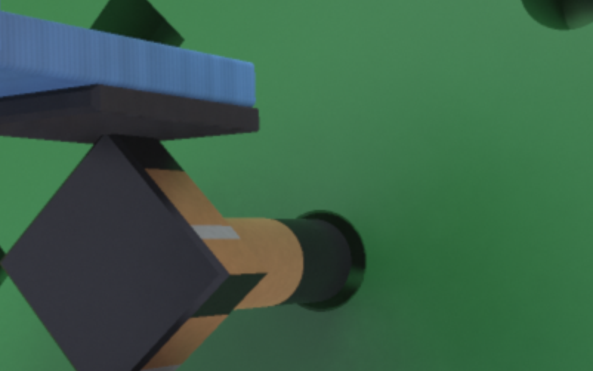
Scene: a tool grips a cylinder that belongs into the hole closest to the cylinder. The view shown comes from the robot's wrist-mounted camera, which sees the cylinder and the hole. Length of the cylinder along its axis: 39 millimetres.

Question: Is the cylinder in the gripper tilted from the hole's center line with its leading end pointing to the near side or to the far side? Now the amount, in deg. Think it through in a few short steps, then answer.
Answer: Leading end at [312, 260]
30 mm back along its center line: [163, 266]
If it were straight, that would be at [156, 262]
The difference has a component of 6.9 px to the near side
At about 8.71 px/mm, that's 6.9 / 8.71 = 0.8 mm
Its tail end leans asin(0.8 / 30) = 2° that way, so its leading end points to the far side
=> far side, 2°
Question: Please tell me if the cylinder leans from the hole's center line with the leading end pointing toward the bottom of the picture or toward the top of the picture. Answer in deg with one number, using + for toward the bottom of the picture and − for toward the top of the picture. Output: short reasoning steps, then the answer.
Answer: Leading end at [312, 260]
30 mm back along its center line: [163, 266]
If it were straight, that would be at [156, 262]
The difference has a component of 4.0 px toward the bottom of the picture
At about 10.65 px/mm, that's 4.0 / 10.65 = 0.4 mm
Its tail end leans asin(0.4 / 30) = 1° that way, so its leading end points toward the top of the picture
=> -1
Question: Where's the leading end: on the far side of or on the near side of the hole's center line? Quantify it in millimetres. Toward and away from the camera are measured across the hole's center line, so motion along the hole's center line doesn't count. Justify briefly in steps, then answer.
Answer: Leading end at [312, 260], hole at [319, 260]
Gap along the axis ≈ 0.3 mm
Pushed straight in, it lands at [313, 260]
Its miss has a component of 5.8 px to the far side
Scale that way ≈ 8.01 px/mm
Offset = 5.8 / 8.01 = 0.7 mm
=> far side, 0.7 mm
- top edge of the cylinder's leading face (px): [311, 219]
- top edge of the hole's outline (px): [319, 212]
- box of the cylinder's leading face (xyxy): [276, 219, 350, 301]
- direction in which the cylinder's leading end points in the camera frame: [0.63, -0.01, 0.78]
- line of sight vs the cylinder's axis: 27°
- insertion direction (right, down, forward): [0.65, 0.01, 0.76]
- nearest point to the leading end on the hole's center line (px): [318, 260]
